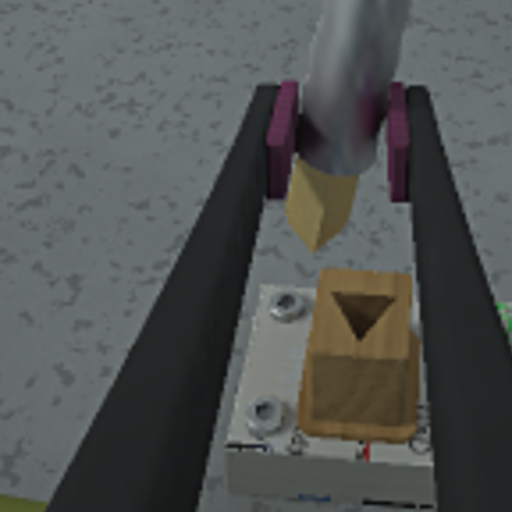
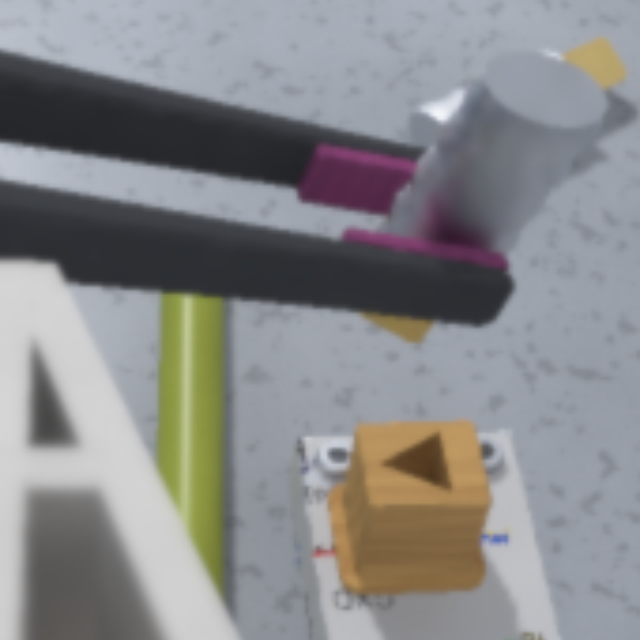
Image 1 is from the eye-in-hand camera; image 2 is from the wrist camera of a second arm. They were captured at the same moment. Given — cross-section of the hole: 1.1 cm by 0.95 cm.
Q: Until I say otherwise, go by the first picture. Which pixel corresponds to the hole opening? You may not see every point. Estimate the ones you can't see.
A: [362, 309]

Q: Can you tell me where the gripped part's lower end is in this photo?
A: [313, 237]

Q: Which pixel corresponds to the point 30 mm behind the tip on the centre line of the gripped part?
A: [356, 45]

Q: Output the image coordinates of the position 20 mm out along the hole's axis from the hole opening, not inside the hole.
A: [364, 214]

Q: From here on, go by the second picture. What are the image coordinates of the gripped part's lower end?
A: [389, 318]

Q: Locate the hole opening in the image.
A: [423, 462]

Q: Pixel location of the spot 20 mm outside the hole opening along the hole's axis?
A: [447, 363]

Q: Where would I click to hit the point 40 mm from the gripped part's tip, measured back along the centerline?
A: [519, 129]

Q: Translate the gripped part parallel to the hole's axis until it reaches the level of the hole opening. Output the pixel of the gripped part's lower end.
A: [368, 426]

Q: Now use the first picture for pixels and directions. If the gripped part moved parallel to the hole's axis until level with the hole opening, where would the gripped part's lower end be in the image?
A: [314, 341]

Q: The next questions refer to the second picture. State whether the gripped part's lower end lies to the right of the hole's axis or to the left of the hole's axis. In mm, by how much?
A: left, 8.6 mm

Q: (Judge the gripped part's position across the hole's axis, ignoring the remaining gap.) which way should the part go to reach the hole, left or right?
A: right

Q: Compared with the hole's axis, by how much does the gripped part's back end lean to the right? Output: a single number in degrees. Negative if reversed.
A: 15.8

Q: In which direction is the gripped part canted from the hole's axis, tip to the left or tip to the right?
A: left

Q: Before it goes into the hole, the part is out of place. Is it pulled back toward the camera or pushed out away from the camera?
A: Pushed out

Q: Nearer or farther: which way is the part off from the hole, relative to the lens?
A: Farther

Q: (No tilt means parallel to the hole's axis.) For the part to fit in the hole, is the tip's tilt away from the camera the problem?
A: Yes

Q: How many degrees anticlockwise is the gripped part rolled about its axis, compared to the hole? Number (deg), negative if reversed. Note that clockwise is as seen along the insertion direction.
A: 4.4

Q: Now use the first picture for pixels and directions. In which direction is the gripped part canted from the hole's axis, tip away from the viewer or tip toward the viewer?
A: toward

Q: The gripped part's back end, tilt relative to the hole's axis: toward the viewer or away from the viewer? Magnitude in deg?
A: away, 12.4°
